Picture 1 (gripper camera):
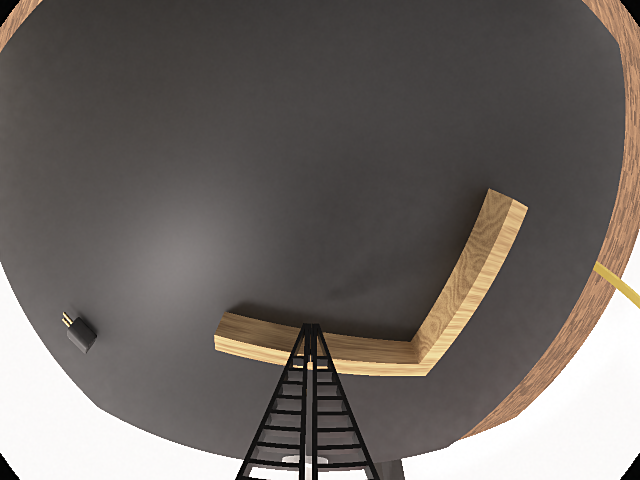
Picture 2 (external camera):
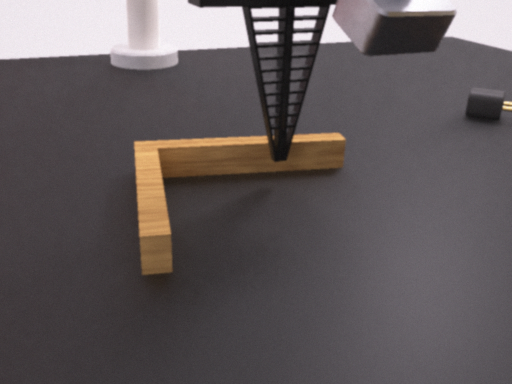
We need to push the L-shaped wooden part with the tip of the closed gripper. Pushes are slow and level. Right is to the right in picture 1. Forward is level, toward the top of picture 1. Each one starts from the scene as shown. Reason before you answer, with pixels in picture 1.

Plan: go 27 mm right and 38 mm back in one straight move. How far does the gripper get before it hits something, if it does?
Path of the gripper's tip: (311, 326) to (351, 362)
Height above the table: 18 mm to 18 mm
After 26 mm, a finger hits the L-shaped wooden part at (326, 357).
Answer: About 26 mm

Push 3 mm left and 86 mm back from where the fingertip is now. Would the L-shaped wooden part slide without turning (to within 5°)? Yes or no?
Center of mass: (391, 327)
Path: (311, 326) to (309, 394)
Looking along the push, its line passes 53 mm right of the center of mass.
Pushing on the right turns it counterclockwise.
Answer: No

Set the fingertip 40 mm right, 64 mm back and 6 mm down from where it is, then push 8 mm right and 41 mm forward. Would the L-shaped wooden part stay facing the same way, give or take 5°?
Center of mass: (391, 327)
Path: (363, 374) to (381, 341)
Looking along the push, its line passes 2 mm left of the center of mass.
That leaves almost no lever to turn it.
Answer: Yes.
